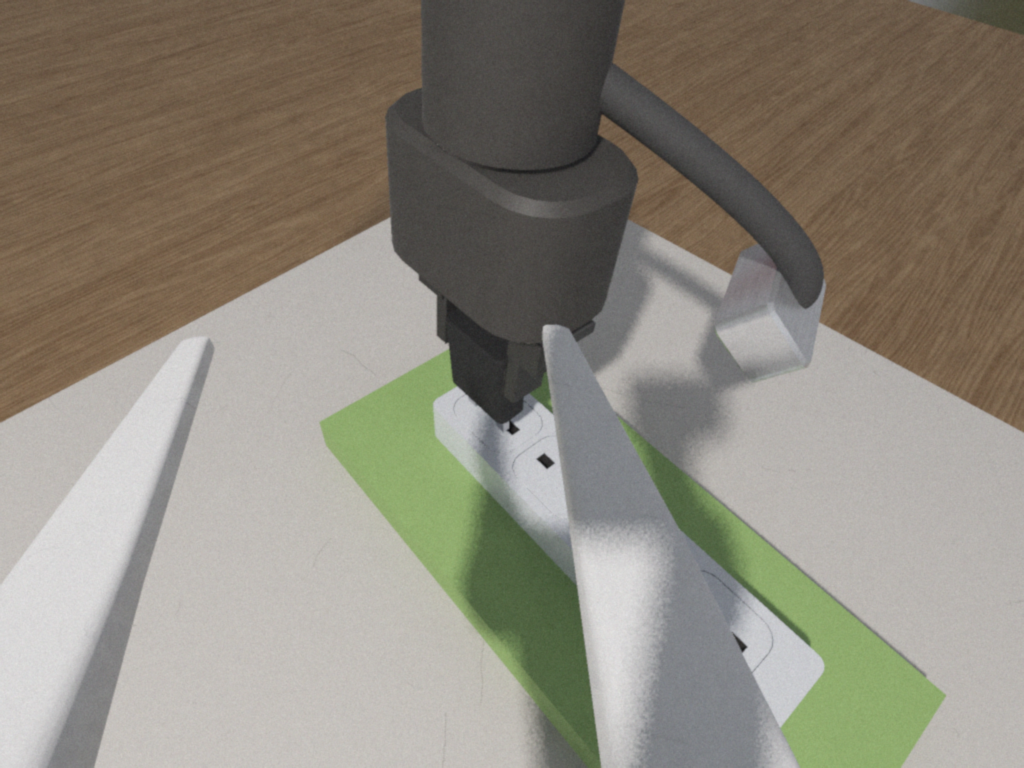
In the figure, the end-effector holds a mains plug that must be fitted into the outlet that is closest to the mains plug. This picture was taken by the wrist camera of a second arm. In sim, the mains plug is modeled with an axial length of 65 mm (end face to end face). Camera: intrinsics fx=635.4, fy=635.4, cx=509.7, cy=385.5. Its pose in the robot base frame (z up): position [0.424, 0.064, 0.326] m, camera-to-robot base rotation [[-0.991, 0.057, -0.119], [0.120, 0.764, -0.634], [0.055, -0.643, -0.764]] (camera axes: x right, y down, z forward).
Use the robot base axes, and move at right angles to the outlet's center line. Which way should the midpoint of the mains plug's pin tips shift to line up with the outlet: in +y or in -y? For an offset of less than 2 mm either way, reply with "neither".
-y

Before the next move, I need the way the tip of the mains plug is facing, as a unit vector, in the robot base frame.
[-0.06, -0.04, -1.00]

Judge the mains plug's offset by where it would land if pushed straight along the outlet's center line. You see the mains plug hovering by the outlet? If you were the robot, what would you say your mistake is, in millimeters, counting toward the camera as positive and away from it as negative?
+5.0 mm

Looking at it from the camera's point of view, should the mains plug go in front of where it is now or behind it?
behind

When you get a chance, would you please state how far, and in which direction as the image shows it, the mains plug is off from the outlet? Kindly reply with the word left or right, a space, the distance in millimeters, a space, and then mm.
left 5.2 mm

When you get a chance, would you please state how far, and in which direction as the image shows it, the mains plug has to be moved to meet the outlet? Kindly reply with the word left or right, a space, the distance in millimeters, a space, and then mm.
right 5.2 mm

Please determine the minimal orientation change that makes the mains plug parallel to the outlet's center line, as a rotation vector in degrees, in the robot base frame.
[2, -3, 0]

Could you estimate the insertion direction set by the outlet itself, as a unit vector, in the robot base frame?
[0.00, 0.00, -1.00]

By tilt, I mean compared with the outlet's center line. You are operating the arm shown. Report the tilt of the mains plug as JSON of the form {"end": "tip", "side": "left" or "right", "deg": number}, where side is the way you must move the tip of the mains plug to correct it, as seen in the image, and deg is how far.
{"end": "tip", "side": "left", "deg": 3}

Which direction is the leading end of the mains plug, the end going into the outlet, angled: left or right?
right

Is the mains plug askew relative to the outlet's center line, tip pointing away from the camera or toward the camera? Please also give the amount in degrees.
Away, 3°
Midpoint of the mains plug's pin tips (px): [488, 414]
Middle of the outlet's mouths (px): [497, 415]
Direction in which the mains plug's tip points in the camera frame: [0.00, 0.61, 0.79]
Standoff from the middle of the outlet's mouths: 6.8 mm
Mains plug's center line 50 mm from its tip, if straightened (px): [491, 349]
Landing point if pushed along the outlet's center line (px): [487, 422]
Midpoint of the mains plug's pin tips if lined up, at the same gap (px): [498, 407]
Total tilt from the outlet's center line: 4°
